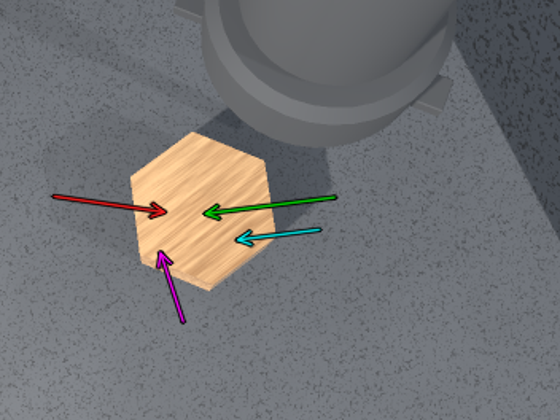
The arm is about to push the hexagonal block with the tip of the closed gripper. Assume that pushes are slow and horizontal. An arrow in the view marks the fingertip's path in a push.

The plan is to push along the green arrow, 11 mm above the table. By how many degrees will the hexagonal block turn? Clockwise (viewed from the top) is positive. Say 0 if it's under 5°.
0
